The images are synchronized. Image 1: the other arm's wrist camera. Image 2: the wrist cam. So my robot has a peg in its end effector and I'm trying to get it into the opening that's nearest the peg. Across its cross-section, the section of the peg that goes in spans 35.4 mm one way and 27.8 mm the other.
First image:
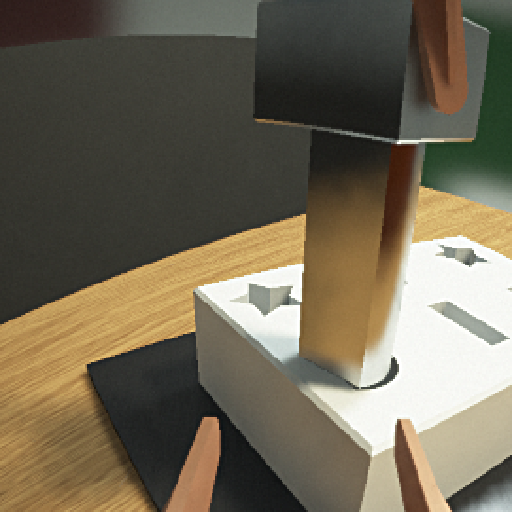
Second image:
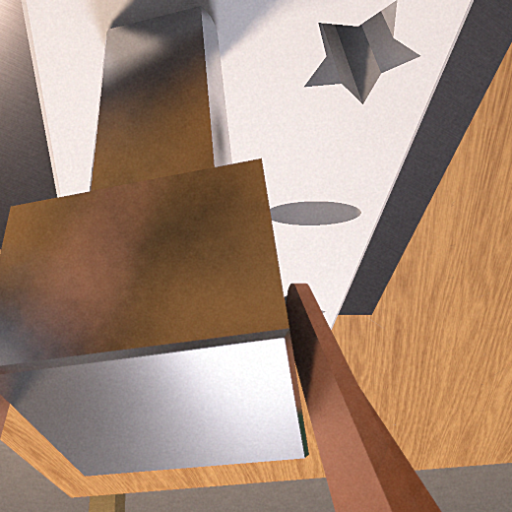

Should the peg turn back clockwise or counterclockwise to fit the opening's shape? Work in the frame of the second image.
clockwise

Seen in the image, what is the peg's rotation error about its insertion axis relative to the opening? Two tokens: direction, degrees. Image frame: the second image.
anticlockwise 15

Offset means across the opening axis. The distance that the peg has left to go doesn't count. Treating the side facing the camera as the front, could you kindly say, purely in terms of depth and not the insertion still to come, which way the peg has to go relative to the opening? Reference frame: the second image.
Toward the back
